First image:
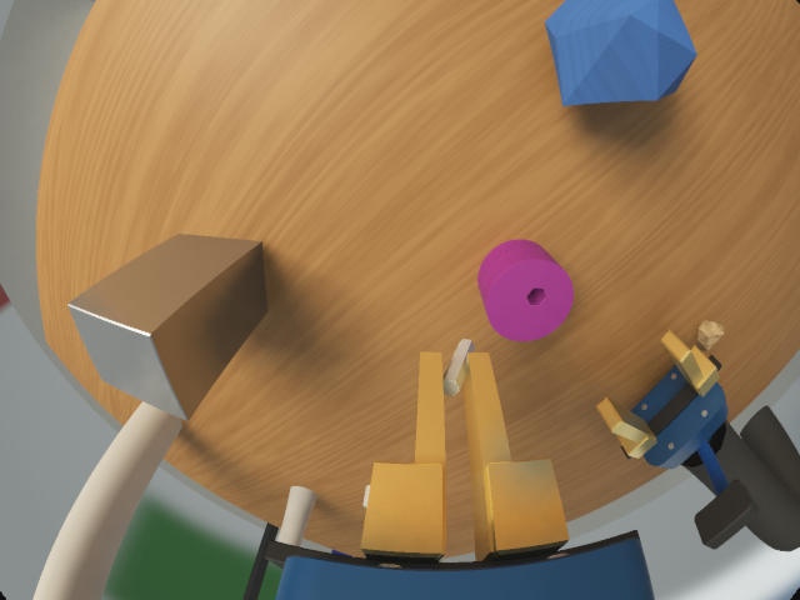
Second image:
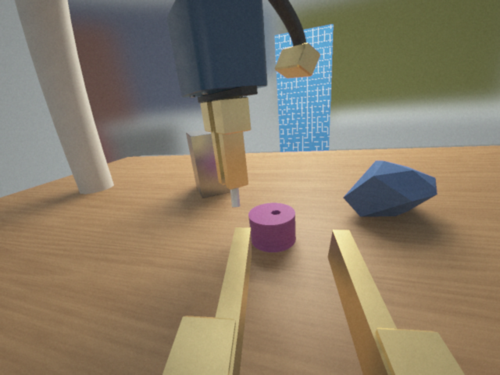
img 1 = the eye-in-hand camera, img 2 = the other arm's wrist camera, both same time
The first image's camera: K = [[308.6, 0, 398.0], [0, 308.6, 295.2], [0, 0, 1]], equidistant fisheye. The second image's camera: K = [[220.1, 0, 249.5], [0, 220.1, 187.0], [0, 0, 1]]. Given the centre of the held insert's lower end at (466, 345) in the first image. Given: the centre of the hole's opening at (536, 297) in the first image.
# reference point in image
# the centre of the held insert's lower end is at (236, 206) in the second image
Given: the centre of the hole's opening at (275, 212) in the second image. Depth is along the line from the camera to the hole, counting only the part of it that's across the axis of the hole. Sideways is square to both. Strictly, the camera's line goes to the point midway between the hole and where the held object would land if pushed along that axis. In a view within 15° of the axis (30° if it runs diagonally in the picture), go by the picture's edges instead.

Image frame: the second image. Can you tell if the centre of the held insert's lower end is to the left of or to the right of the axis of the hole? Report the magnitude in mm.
Left, 38 mm
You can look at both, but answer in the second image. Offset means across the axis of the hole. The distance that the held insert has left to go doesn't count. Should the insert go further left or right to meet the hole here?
right
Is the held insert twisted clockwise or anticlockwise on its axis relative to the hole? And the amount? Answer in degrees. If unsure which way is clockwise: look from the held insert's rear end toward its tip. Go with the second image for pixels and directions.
0 degrees
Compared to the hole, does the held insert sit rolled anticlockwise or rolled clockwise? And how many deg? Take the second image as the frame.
0 degrees
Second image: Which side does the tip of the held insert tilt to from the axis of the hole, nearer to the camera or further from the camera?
Nearer
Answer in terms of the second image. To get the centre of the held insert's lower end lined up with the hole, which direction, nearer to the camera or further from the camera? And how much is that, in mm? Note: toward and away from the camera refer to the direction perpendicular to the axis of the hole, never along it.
Nearer, 15 mm
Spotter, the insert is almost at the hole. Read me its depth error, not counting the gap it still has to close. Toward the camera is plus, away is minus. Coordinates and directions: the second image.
-15 mm
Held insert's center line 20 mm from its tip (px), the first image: (458, 366)
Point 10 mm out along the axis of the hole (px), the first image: (543, 307)
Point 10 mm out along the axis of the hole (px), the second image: (275, 202)
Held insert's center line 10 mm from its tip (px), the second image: (235, 197)
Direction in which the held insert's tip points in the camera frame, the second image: [0.08, 1.00, 0.02]
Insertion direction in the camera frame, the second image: [0.10, 0.93, 0.36]
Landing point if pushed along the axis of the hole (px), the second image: (236, 209)
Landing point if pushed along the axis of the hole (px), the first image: (466, 342)
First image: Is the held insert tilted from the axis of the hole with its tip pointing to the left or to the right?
Right
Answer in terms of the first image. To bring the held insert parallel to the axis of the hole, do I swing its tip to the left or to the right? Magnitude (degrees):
Left, 11 degrees
